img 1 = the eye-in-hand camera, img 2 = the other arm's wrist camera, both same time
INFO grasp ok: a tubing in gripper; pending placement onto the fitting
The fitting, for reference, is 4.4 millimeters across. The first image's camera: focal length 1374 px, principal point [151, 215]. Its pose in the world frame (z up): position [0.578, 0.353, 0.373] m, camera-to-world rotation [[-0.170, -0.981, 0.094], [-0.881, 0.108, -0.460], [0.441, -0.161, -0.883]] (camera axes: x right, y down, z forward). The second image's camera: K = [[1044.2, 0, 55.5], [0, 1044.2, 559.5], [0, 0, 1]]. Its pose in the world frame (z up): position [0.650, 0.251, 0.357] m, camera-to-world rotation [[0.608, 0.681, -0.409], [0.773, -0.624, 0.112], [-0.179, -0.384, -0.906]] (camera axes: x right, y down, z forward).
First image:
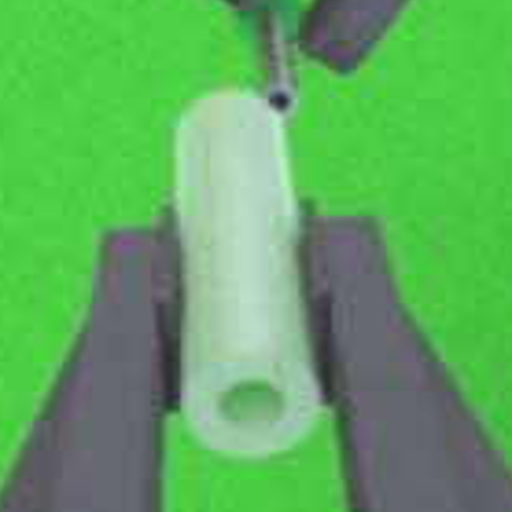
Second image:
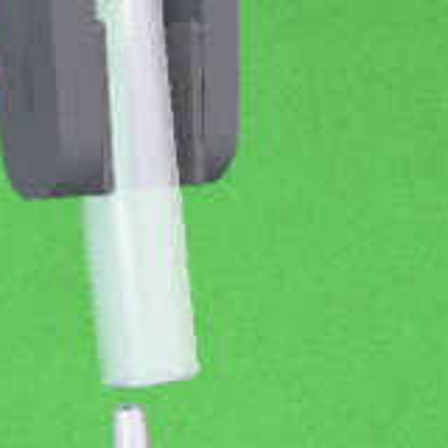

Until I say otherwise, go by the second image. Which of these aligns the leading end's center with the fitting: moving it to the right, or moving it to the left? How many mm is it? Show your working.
Leading end at [150, 380], fitting at [128, 407]
Gap along the axis ≈ 1.7 mm
Pushed straight on, it lands at [151, 395]
Its miss has a component of 23.0 px to the right
Scale that way ≈ 9.4 px/mm
Offset = 23.0 / 9.4 = 2.4 mm
=> left, 2.4 mm

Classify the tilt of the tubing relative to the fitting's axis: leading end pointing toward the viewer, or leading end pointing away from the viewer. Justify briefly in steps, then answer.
If it were straight, the tubing would be seen about 79° from end-on
It's seen about 82° from end-on
Its rear end leans 82 - 79 = 3° away from the viewer, so its leading end points toward the viewer
=> toward

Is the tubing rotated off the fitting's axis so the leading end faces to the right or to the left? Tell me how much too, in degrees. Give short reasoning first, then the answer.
Leading end at [150, 380]
30 mm back along its center line: [116, 81]
If it were straight, that would be at [135, 77]
The difference has a component of 19.1 px to the left
At about 10.12 px/mm, that's 19.1 / 10.12 = 1.9 mm
Its rear end leans asin(1.9 / 30) = 4° that way, so its leading end points to the right
=> right, 4°

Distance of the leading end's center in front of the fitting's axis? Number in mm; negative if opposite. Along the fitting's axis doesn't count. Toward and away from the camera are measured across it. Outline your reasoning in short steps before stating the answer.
The second image: leading end at [150, 380], fitting at [128, 407]
The first image: leading end at [229, 135], fitting at [279, 101]
Let g be the gap along the axis, d the offset away from the second image's camera, and s the offset to the right in the second image
s ≈ 2.4 mm
In the second image it looks 2.7 mm out along the axis: 0.98 g + 0.21 d = 2.7
In the first image it looks -5.2 mm across the axis (right is positive): -0.68 d - 0.74 s = -5.2
Solving: g = 1.7 mm, d = 5.0 mm
=> -5.0
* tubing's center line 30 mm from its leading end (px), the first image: [244, 322]
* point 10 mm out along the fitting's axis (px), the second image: [123, 310]
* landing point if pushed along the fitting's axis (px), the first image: [229, 127]

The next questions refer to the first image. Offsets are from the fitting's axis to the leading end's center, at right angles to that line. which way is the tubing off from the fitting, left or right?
left

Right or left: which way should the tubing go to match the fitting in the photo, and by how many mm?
Right, 5.1 mm

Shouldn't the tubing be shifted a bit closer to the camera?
Yes

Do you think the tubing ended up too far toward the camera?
No

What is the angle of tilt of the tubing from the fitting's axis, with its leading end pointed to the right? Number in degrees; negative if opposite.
-1

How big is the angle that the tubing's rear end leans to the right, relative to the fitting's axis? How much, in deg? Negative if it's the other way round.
1
